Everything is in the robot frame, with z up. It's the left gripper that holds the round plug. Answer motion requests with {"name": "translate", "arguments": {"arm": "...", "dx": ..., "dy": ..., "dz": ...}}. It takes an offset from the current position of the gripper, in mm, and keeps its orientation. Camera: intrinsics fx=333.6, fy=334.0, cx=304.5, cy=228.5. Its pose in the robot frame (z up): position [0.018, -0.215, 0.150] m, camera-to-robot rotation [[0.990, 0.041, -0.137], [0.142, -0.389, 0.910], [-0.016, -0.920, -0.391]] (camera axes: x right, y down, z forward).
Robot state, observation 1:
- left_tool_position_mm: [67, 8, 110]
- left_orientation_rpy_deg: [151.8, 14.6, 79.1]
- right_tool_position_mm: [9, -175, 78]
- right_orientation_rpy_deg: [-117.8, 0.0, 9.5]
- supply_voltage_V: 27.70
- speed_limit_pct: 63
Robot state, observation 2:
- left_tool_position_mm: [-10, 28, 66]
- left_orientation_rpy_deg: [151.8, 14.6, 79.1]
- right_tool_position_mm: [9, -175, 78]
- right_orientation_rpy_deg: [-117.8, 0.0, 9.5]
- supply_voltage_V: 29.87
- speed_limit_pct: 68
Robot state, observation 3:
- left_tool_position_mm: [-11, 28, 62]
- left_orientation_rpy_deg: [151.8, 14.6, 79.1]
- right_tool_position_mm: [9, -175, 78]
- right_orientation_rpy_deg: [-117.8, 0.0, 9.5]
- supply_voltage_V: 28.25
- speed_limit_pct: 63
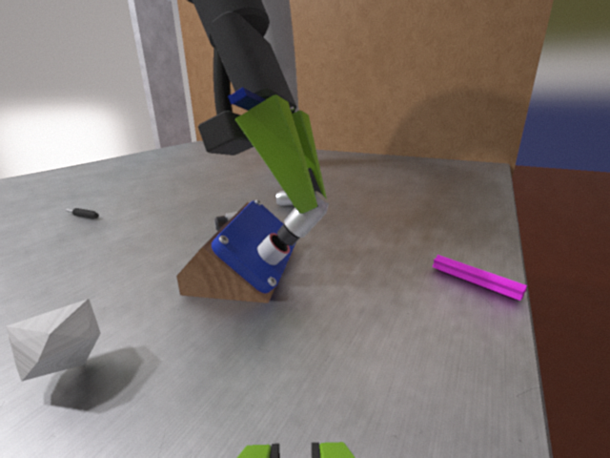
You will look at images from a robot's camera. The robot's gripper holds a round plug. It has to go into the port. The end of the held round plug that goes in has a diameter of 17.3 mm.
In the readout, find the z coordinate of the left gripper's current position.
62
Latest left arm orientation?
[151.8, 14.6, 79.1]
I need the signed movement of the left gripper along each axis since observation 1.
[-78, 20, -48]
